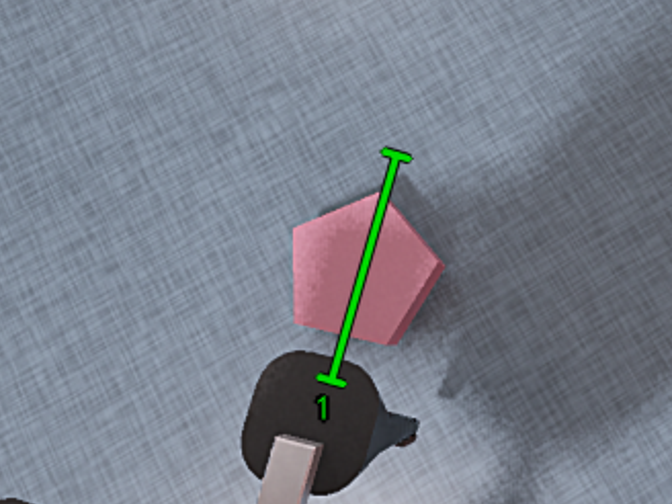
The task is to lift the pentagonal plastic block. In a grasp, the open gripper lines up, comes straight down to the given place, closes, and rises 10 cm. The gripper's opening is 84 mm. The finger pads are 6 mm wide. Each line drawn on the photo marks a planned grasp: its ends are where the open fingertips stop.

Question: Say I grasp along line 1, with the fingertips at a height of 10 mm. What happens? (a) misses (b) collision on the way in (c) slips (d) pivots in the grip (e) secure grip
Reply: e
